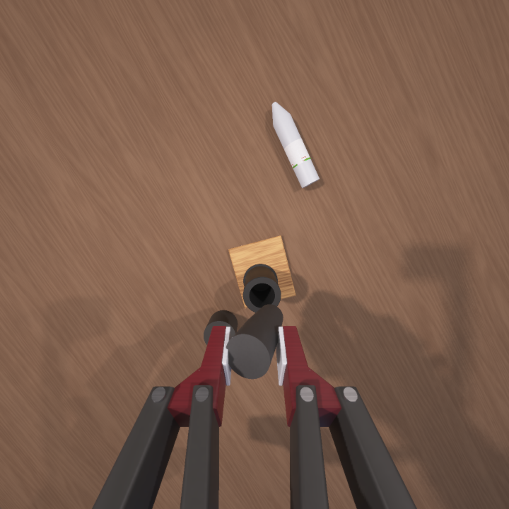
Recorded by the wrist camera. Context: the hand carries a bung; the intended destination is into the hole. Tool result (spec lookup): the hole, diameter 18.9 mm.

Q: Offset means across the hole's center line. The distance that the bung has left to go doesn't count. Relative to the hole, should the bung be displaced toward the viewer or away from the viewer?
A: Toward the viewer

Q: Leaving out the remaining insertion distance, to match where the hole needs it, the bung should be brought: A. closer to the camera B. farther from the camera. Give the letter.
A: A

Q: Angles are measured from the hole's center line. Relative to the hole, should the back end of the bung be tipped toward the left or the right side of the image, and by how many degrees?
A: Toward the right side, 18 degrees

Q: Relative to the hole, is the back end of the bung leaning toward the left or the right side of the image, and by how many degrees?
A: Toward the left side, 18 degrees
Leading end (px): (270,316)
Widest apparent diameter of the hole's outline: 26 px
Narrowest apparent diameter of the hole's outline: 25 px
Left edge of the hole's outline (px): (249,297)
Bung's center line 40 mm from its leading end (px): (248,354)
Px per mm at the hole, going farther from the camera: 1.3
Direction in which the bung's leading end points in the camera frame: [0.31, -0.13, 0.94]
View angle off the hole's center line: 18°
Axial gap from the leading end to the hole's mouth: 31 mm
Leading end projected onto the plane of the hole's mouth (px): (267,298)
